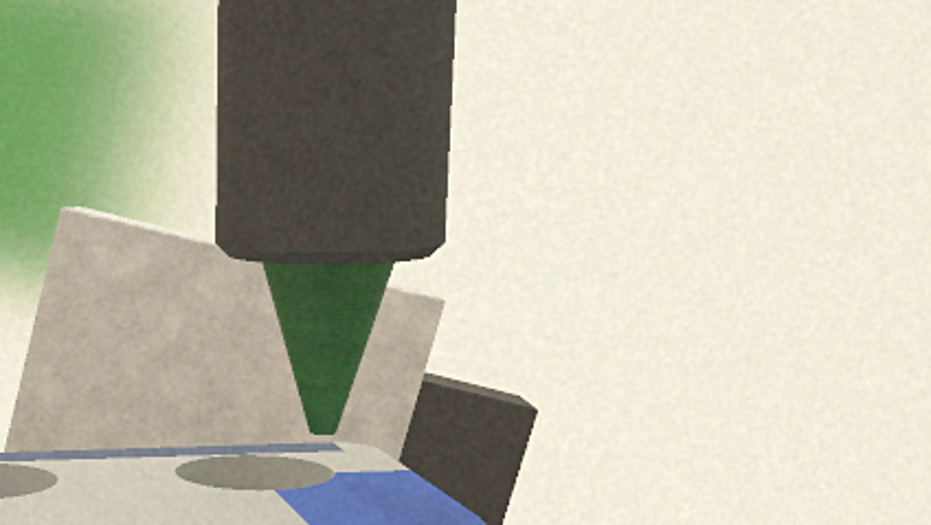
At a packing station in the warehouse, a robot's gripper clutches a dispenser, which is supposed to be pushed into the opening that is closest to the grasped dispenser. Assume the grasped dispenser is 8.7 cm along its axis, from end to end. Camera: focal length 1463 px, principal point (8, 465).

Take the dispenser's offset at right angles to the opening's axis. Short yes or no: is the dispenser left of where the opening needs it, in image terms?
No
